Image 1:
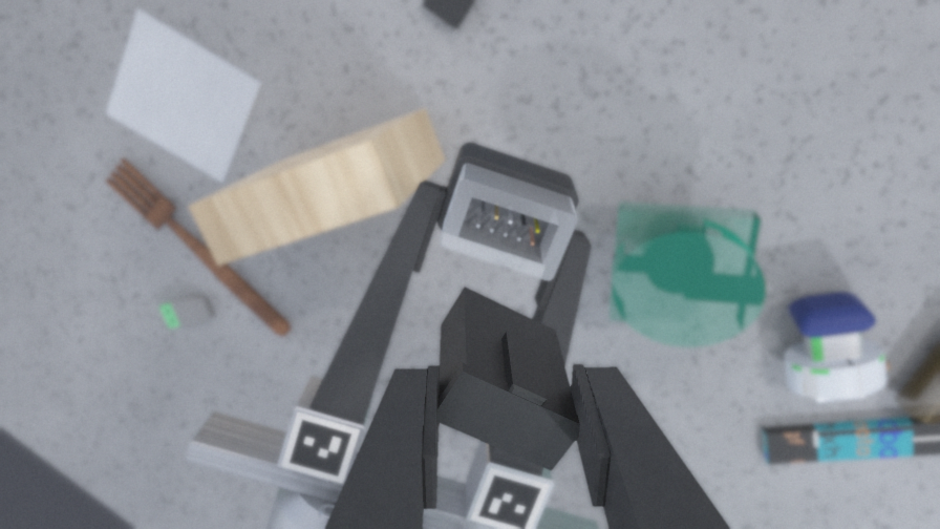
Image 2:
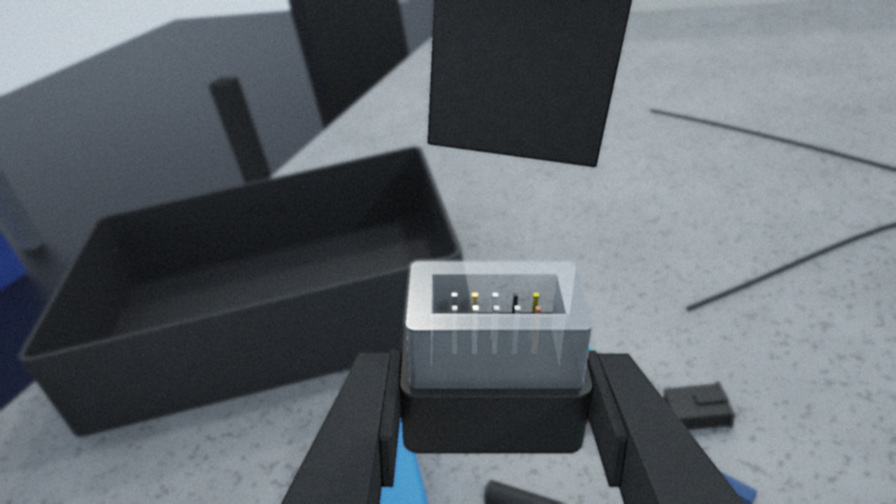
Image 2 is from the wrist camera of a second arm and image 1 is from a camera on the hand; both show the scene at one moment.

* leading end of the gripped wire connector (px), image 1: (498, 326)
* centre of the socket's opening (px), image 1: (508, 231)
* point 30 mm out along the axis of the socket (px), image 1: (510, 299)
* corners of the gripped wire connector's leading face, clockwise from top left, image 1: (464, 285), (555, 329), (530, 365), (440, 323)
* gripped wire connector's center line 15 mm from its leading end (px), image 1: (503, 377)
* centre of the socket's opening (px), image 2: (496, 293)
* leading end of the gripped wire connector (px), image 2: (514, 141)
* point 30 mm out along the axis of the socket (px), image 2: (507, 91)
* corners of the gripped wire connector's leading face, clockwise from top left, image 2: (442, 116), (595, 136), (596, 169), (426, 146)
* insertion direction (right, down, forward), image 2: [0.00, 0.83, 0.55]
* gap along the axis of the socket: 26.9 mm
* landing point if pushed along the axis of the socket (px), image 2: (502, 325)
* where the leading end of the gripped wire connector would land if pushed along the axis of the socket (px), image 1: (498, 261)
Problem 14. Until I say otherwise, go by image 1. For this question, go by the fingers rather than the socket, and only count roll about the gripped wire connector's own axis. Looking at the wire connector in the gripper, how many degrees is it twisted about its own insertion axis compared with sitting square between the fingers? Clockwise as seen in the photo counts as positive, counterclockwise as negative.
29°
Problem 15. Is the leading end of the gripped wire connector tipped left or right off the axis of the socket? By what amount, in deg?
3° left
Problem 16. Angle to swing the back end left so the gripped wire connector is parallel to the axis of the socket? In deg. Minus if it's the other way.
3
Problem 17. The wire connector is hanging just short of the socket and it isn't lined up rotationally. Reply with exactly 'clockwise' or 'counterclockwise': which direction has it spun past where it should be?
clockwise
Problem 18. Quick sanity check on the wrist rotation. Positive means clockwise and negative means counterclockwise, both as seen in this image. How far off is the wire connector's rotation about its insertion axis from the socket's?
11°
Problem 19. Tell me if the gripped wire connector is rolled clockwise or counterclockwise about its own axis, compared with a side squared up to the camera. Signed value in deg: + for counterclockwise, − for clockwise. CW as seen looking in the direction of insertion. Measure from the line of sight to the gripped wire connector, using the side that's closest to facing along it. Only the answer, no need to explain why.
-36
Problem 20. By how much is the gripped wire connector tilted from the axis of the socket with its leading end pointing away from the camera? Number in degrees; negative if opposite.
-1
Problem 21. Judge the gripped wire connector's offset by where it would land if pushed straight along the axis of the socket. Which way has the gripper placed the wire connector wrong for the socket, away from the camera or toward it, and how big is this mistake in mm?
Away from the camera, 6.8 mm.
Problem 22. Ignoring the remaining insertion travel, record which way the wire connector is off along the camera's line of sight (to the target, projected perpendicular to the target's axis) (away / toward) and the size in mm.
Away, 6.8 mm
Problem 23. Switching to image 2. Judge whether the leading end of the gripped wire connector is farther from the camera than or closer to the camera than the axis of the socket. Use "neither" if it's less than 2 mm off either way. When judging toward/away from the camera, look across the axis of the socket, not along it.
closer
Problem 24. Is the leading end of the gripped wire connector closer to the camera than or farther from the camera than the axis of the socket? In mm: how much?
7.0 mm closer
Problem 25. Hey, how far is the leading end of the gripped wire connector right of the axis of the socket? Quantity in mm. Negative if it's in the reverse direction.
1.1
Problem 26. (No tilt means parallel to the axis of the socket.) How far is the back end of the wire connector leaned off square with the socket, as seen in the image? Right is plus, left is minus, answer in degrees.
4°
